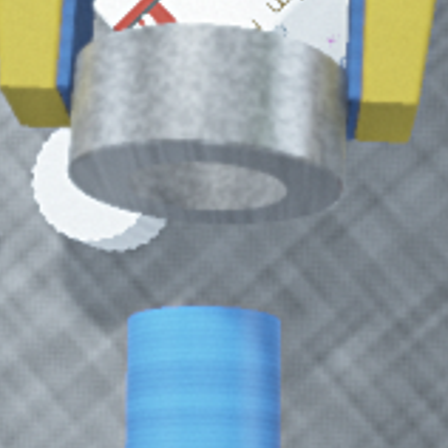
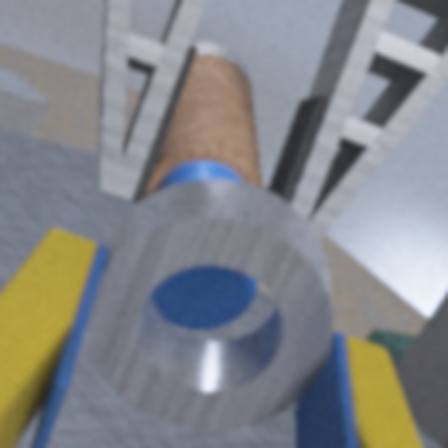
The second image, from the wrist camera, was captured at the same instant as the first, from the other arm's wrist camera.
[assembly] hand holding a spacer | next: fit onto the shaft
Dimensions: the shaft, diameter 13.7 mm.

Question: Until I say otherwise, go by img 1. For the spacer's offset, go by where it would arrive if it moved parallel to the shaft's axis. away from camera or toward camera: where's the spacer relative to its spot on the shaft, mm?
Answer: toward camera, 5.5 mm
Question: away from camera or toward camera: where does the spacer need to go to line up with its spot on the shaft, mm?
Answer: away from camera, 5.5 mm
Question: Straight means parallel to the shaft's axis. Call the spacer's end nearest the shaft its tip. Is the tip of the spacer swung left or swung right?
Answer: It's swung left.
